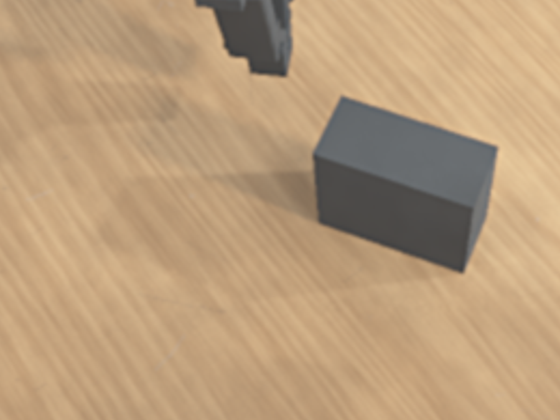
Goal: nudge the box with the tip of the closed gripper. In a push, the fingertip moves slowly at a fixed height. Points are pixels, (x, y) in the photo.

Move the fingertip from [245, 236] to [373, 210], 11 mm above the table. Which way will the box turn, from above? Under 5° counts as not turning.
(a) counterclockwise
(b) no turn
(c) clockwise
c
